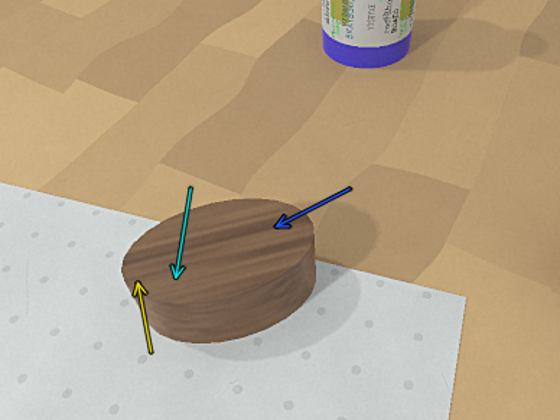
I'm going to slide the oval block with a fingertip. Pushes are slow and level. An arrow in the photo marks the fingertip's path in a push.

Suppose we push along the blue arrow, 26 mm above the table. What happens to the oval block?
It slides along with almost no turn.
